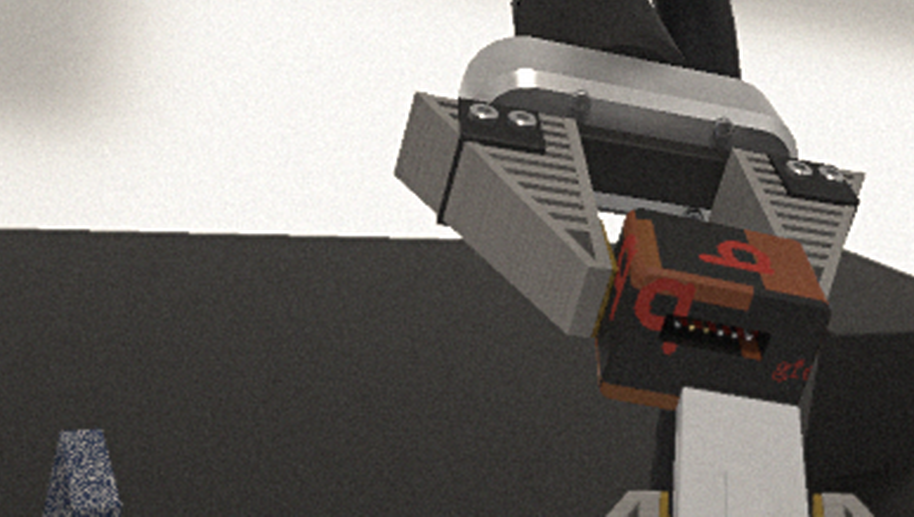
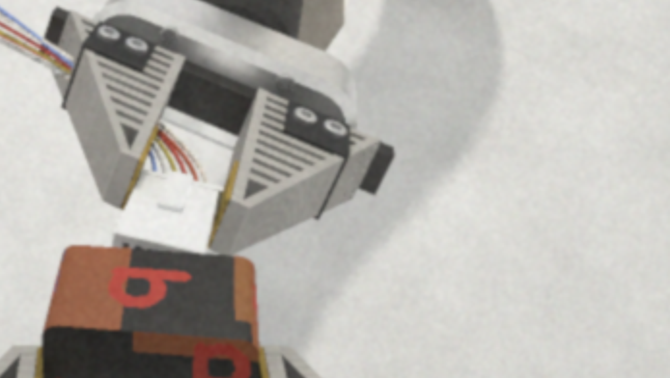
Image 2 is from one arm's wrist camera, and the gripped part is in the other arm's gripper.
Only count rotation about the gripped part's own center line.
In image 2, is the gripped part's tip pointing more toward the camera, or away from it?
toward
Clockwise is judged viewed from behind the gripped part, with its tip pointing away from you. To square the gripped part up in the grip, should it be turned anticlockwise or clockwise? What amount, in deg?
12 degrees anticlockwise
